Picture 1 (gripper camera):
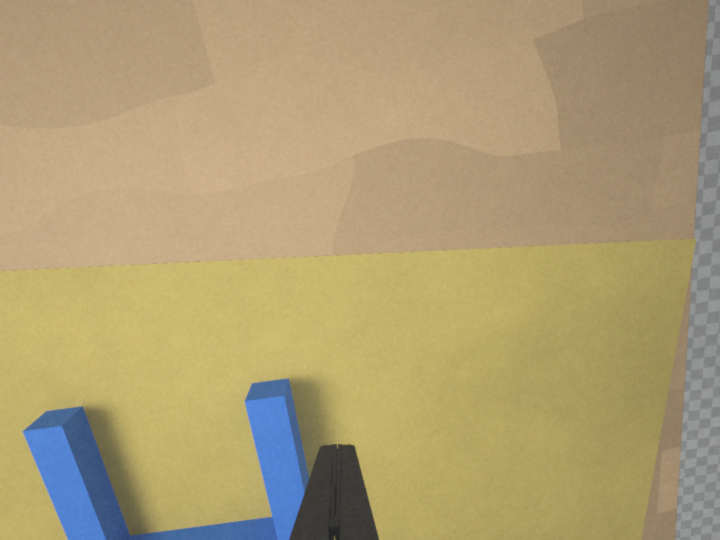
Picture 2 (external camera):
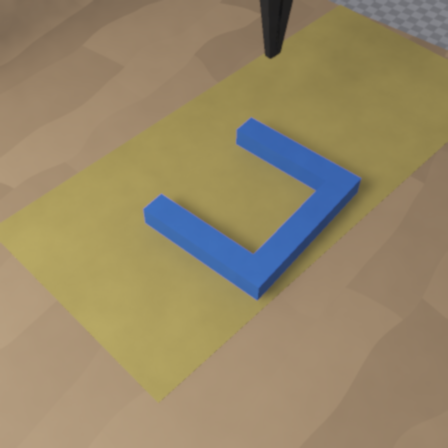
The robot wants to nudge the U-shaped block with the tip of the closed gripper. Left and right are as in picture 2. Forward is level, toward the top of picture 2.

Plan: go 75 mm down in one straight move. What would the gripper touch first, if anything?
The table
